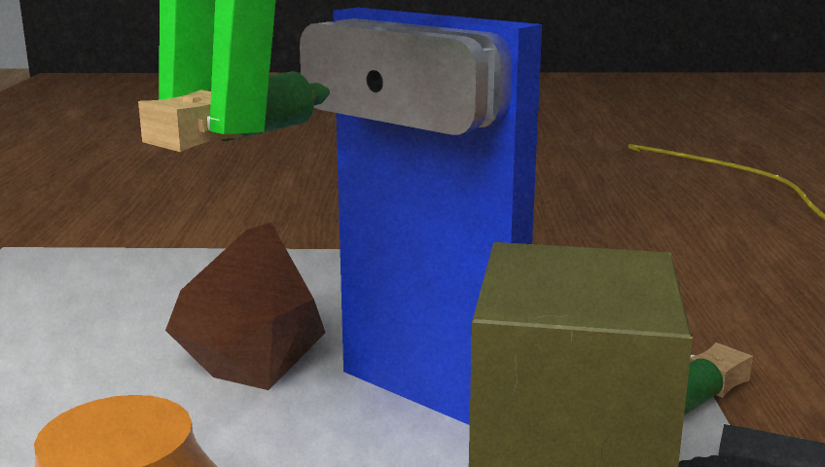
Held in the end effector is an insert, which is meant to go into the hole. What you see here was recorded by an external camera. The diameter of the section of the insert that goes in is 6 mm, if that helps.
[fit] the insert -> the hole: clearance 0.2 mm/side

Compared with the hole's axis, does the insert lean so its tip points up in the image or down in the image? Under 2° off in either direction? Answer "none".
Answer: none
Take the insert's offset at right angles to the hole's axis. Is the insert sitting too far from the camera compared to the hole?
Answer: No
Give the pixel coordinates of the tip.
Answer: (326, 91)
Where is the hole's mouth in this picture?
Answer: (374, 81)
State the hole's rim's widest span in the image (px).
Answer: 22
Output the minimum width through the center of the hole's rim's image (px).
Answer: 15
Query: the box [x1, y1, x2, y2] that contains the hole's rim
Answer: [366, 70, 382, 92]
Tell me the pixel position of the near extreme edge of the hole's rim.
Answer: (382, 79)
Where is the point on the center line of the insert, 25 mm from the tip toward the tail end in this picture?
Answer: (256, 106)
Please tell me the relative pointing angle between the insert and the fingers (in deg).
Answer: 98
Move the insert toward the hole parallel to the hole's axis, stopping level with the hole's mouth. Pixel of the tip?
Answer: (383, 79)
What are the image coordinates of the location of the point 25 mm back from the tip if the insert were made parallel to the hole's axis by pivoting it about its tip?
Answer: (256, 105)
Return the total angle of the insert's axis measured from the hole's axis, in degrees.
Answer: 0
